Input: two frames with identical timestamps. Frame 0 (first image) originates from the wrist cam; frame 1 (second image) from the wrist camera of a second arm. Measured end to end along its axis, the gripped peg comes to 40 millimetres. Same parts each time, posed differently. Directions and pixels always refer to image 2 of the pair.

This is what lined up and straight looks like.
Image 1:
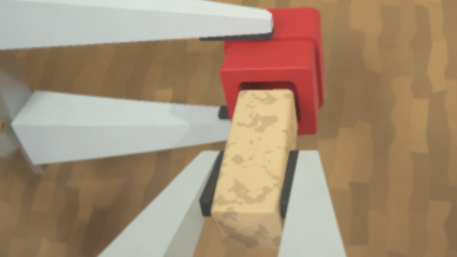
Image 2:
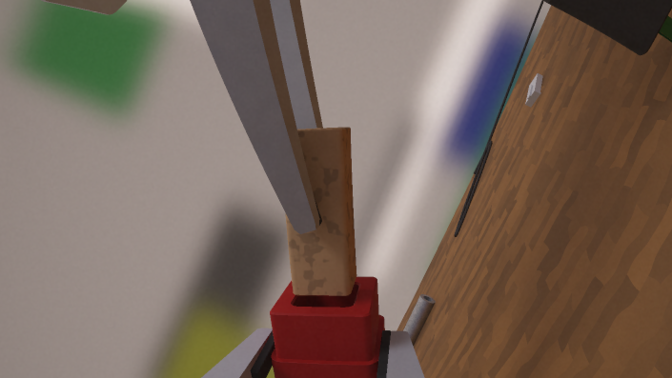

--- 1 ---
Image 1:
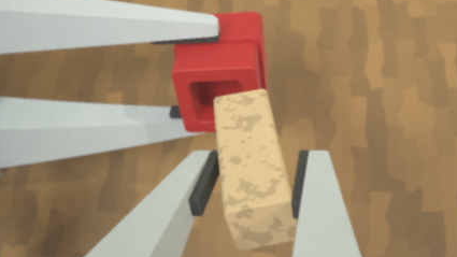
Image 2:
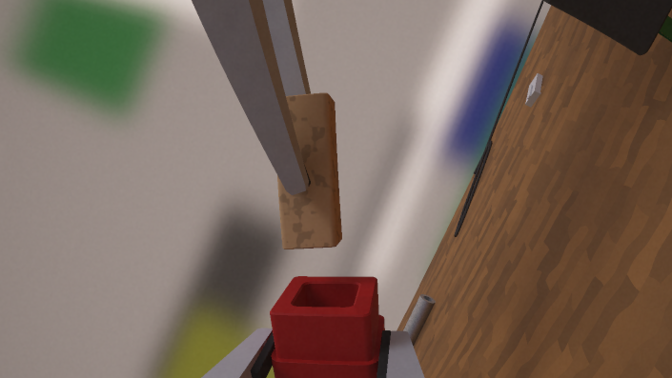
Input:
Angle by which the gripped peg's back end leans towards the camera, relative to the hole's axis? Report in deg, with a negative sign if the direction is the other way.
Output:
-8
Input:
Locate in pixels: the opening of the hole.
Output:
(327, 293)
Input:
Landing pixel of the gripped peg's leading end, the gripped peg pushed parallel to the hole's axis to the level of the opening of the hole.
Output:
(316, 280)
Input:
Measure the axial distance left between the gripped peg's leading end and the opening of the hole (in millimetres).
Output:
11

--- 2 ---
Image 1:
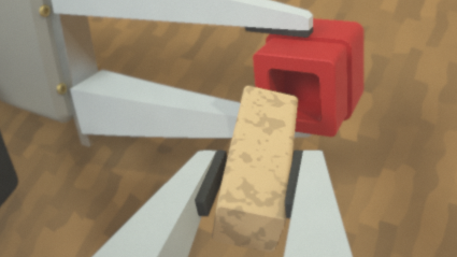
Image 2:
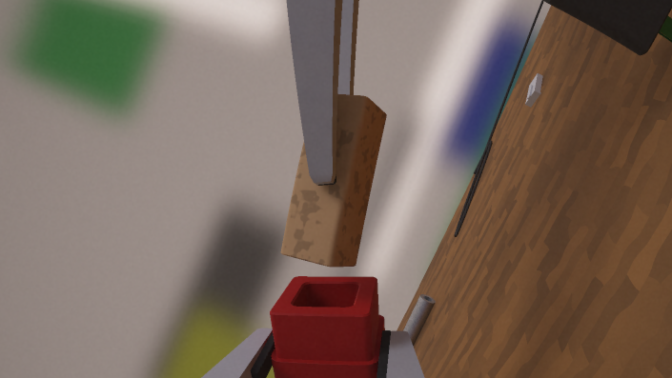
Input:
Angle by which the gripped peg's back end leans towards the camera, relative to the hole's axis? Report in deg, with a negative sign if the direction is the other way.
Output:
-13
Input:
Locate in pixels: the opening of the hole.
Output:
(327, 293)
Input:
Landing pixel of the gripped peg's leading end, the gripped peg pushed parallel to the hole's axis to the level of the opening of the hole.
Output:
(322, 299)
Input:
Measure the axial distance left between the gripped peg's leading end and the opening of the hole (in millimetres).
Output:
11

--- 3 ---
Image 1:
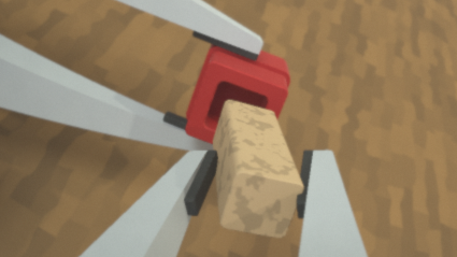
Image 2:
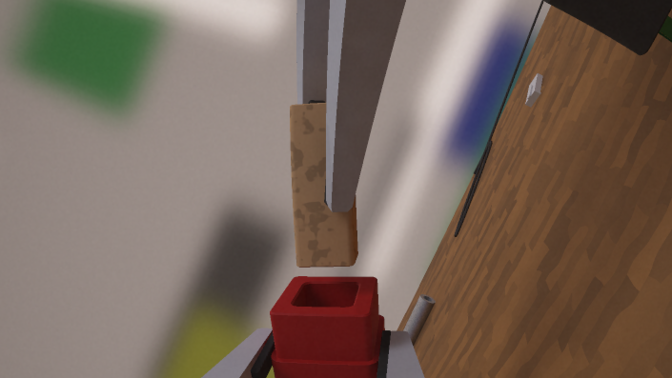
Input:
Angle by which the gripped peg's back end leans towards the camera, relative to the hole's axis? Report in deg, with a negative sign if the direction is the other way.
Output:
-7
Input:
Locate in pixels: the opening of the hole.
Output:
(327, 293)
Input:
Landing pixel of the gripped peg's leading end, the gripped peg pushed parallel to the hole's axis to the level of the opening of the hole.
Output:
(331, 289)
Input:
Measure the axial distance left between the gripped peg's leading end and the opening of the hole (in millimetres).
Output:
8

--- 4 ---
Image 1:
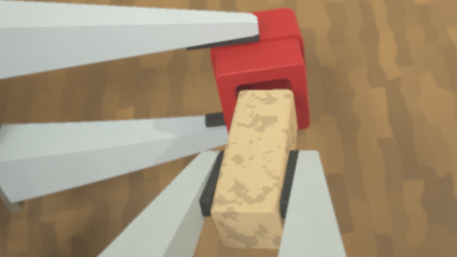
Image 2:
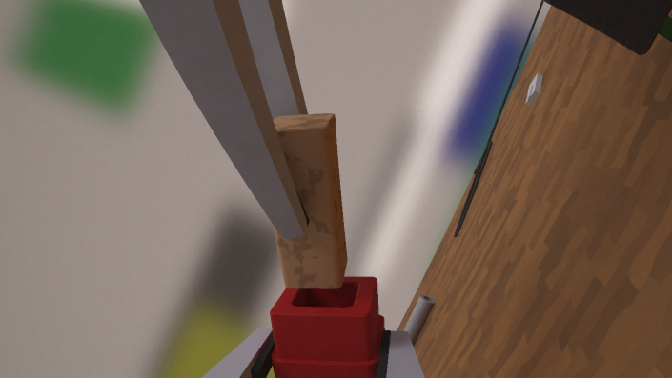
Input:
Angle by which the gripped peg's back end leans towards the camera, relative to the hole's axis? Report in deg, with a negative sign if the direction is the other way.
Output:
12
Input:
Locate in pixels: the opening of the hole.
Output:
(327, 293)
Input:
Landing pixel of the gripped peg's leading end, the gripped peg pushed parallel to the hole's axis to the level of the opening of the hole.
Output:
(319, 292)
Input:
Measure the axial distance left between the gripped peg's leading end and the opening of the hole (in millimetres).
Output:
5

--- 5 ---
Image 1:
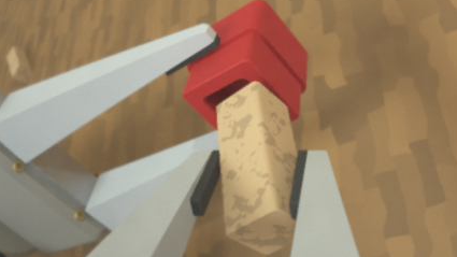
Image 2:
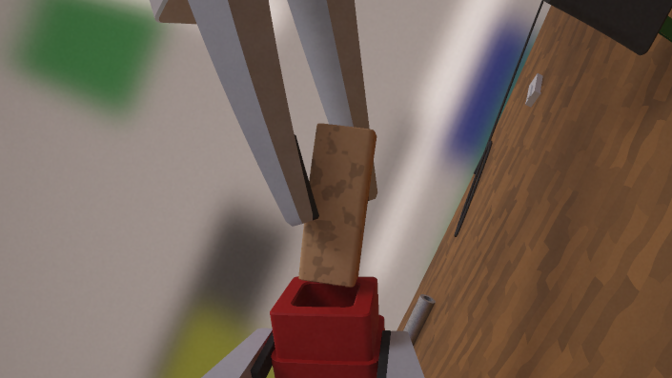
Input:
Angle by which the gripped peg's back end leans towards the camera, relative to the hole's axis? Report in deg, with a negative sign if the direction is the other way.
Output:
-7
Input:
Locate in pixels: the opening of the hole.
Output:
(327, 293)
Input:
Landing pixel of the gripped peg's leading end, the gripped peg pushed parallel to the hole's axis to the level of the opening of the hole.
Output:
(330, 286)
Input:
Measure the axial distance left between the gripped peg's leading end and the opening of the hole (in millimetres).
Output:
3
